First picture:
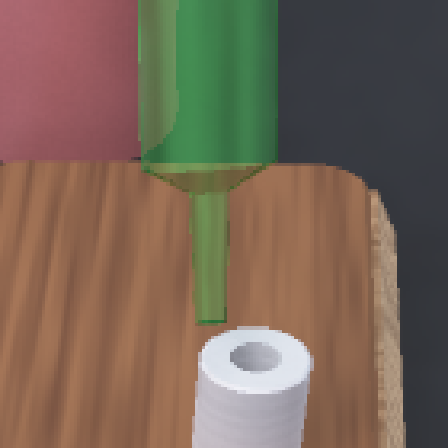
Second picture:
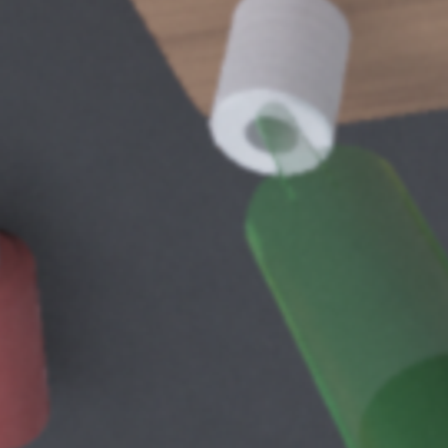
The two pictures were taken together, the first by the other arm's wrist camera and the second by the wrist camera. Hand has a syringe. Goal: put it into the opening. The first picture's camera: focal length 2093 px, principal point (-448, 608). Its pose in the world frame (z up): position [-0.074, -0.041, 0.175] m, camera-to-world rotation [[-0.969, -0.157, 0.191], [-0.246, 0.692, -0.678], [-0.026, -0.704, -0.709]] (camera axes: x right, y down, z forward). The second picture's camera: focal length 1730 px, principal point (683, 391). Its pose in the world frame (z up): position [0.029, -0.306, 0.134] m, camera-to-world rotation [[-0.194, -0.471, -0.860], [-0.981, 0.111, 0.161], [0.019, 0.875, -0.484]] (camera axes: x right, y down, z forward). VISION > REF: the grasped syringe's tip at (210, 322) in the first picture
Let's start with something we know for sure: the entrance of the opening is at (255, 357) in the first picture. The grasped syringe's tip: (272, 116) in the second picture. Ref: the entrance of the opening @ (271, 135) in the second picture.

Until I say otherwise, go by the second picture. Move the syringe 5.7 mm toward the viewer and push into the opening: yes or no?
No. That move goes the wrong way. Tilt the syringe's rear end 21° to the left and 19° away from the viewer, pivoting on its tip. Shift the syringe 5.7 mm away from the viewer. Then guide it straight in.

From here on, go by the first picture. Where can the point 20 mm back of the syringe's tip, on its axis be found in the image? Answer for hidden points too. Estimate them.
(208, 142)

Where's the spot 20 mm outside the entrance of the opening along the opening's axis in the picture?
(272, 206)

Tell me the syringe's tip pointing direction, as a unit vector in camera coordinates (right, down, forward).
[0.09, 0.96, 0.26]

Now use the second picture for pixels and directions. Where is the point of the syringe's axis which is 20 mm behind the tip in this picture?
(334, 229)

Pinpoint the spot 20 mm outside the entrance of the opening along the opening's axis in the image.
(241, 289)

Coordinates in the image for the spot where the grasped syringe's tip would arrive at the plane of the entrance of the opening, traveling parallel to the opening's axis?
(276, 96)

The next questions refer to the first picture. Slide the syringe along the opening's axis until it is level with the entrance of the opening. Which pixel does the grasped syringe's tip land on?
(209, 341)
